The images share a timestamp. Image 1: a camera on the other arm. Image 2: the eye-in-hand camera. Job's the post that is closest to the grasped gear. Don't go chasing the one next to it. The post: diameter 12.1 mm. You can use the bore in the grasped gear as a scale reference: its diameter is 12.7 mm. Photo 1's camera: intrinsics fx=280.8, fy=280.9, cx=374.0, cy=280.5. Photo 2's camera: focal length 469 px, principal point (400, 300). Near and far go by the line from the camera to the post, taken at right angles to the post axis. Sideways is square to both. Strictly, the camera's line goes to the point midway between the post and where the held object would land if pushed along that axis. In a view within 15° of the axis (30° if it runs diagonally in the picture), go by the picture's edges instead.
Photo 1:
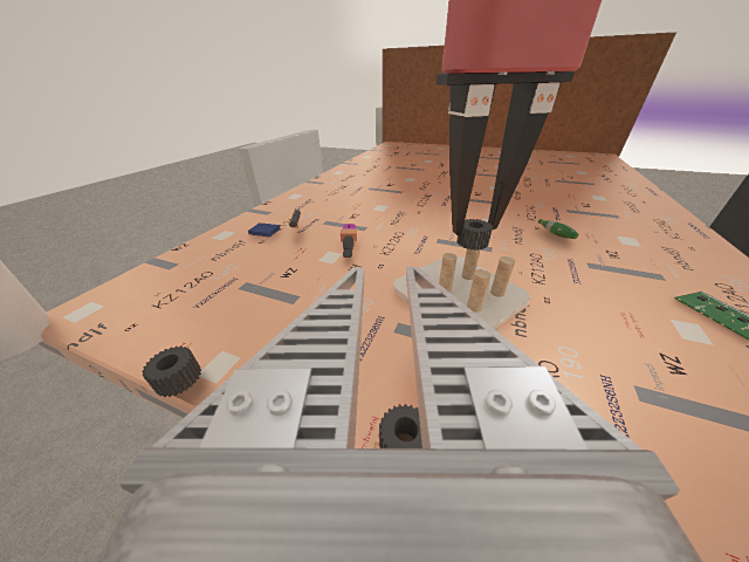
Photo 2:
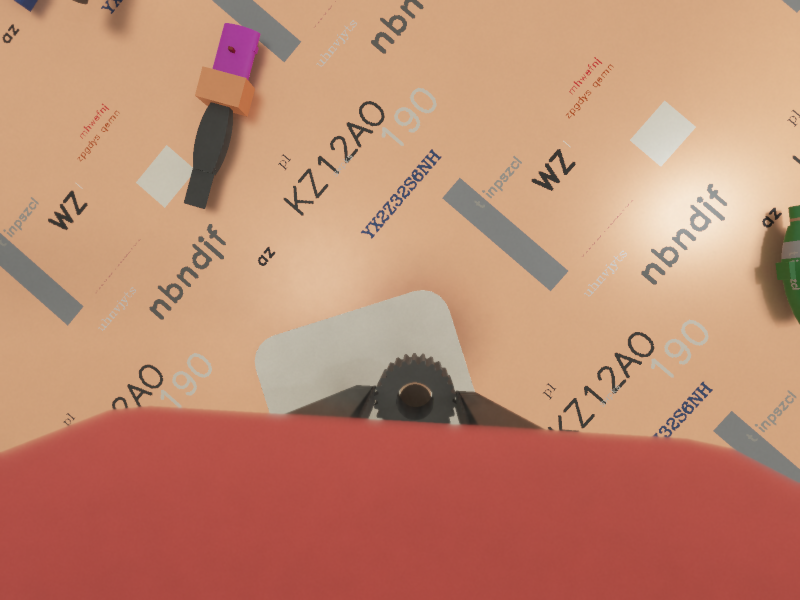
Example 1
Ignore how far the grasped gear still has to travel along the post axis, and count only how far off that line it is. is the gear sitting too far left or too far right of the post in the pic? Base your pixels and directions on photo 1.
too far left
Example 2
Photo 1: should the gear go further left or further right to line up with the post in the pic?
further right
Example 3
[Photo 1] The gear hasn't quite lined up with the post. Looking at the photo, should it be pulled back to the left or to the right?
It should be pulled back to the right.
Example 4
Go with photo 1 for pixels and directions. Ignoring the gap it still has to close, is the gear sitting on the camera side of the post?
No
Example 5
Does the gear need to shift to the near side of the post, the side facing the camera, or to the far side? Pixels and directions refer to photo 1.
near
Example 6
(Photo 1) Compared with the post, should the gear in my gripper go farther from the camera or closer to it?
It should go closer to the camera.
